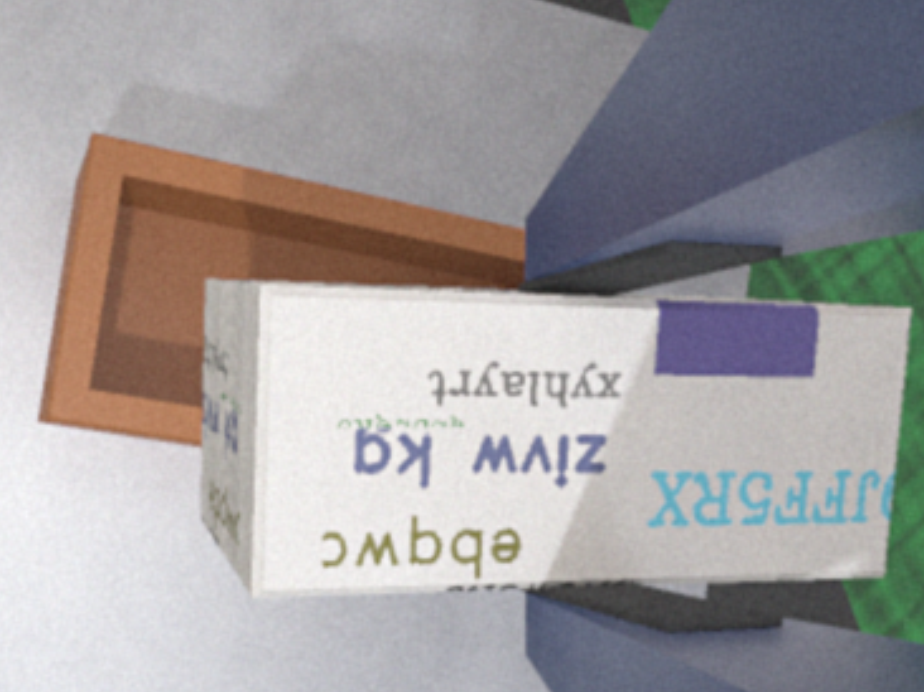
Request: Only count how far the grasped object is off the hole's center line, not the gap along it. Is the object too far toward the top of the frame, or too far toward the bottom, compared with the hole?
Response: Too far toward the bottom
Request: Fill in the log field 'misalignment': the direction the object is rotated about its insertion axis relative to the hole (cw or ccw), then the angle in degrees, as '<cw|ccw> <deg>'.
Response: ccw 9
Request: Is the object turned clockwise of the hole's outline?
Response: No.
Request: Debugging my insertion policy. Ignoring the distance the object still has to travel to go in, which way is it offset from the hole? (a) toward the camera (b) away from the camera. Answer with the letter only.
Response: b
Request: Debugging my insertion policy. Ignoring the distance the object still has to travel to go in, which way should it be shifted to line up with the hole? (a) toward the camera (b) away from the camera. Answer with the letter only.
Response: a
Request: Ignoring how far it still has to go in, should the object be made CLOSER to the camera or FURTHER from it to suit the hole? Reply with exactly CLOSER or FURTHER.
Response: CLOSER
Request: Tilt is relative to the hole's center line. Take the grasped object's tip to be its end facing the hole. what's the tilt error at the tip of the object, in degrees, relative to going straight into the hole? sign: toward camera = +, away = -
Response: -3°
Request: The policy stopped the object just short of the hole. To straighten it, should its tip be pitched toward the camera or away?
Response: Its tip should be pitched toward the camera.
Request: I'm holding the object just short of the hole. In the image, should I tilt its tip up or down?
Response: Down
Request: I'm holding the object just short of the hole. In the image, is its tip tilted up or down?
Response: Up
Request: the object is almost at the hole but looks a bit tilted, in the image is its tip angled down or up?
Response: its tip is angled up.
